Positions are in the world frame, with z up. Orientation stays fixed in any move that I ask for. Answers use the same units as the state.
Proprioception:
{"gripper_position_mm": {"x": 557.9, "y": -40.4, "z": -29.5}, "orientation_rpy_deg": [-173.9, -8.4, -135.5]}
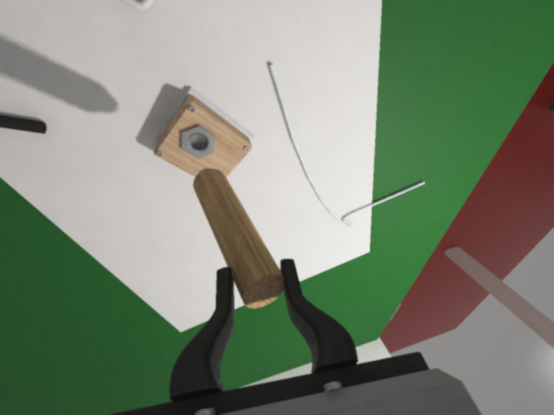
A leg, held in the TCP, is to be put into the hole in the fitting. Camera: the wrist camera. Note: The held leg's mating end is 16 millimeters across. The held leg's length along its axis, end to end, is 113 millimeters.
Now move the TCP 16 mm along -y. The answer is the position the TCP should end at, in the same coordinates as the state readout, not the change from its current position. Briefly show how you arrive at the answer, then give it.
Now at {"x": 557.9, "y": -40.4, "z": -29.5}
Move by {"x": 0.0, "y": -16.0, "z": 0.0}
x: 557.9 + 0.0 = 557.9
y: -40.4 - 16.0 = -56.4
z: -29.5 + 0.0 = -29.5
So: {"x": 557.9, "y": -56.4, "z": -29.5}
